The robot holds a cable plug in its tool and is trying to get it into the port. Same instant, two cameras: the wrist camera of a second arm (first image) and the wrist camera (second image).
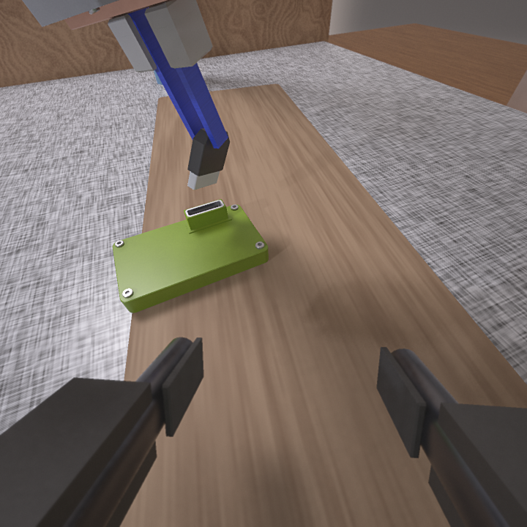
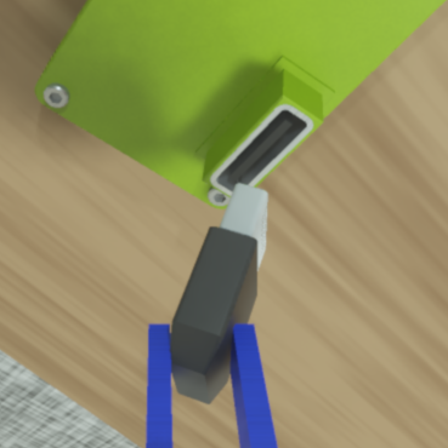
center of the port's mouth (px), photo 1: (204, 208)
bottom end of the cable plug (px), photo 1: (202, 184)
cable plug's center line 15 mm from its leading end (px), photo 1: (207, 163)
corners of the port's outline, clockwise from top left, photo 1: (186, 210), (219, 200), (222, 205), (189, 216)
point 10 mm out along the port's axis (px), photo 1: (201, 196)
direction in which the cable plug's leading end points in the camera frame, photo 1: [-0.33, 0.73, 0.59]
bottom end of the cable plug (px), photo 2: (251, 218)
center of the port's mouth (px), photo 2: (259, 153)
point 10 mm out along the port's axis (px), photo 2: (257, 181)
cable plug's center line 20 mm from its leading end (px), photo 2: (219, 304)
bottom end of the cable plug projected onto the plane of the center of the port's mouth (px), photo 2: (256, 164)
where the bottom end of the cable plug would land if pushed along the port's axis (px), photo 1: (207, 206)

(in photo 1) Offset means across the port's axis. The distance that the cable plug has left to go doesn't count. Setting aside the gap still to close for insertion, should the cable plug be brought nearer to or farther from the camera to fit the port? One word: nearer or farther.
nearer

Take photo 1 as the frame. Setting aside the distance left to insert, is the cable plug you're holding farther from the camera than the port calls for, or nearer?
Farther

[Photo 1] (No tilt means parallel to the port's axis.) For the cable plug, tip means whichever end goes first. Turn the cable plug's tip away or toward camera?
away

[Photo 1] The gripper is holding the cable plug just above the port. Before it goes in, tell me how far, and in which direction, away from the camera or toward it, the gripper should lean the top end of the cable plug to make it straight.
3 degrees, toward the camera

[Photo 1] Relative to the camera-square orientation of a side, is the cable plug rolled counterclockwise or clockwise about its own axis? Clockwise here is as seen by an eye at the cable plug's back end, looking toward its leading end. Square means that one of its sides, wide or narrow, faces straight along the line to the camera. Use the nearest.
clockwise

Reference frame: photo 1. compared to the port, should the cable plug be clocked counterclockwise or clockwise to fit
clockwise

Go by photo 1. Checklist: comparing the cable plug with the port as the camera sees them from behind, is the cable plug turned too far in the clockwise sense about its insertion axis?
No

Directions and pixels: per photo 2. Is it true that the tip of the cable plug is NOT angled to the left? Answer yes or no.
yes
